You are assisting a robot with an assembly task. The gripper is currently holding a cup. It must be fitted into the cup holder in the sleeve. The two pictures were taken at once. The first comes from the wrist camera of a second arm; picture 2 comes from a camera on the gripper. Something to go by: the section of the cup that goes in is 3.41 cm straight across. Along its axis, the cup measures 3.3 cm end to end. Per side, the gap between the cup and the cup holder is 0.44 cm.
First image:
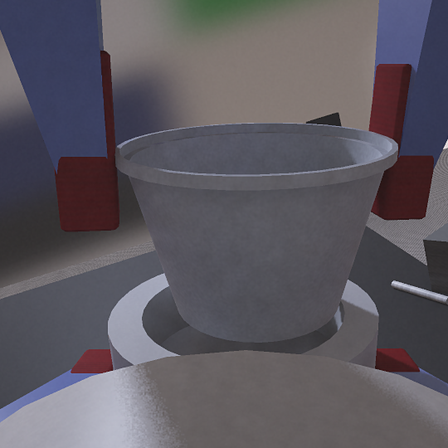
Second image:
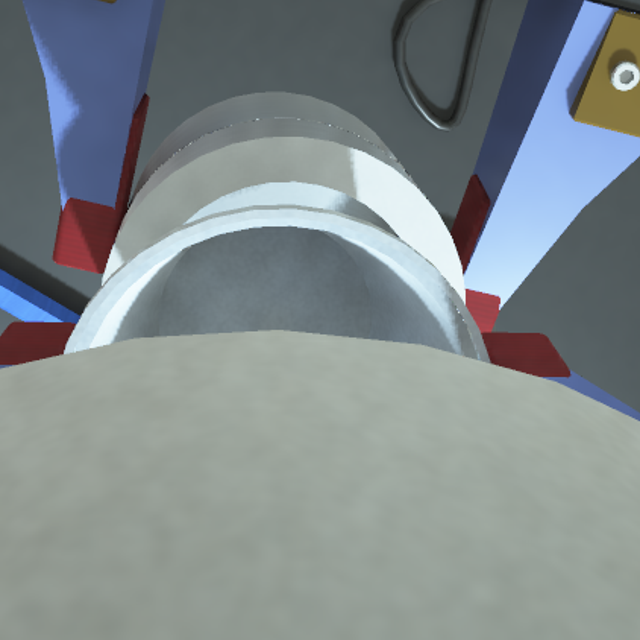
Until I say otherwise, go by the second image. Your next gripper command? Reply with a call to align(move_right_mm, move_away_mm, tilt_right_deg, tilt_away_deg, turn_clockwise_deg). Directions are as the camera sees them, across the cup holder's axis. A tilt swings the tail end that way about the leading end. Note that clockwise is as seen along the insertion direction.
align(2.9, 1.1, 0, 2, 0)
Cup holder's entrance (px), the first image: (243, 307)
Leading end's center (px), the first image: (257, 298)
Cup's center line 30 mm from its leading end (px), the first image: (255, 157)
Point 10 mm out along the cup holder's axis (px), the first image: (241, 264)
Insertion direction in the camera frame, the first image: [0.03, 0.93, 0.37]
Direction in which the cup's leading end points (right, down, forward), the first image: [0.02, 0.92, 0.40]
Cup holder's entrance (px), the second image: (284, 316)
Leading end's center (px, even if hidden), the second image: (265, 317)
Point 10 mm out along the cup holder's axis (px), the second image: (289, 344)
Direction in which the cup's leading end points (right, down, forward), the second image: [-0.07, -0.22, 0.97]
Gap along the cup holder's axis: 2 mm
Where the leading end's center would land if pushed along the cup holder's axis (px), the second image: (265, 312)
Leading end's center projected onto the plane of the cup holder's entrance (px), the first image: (257, 306)
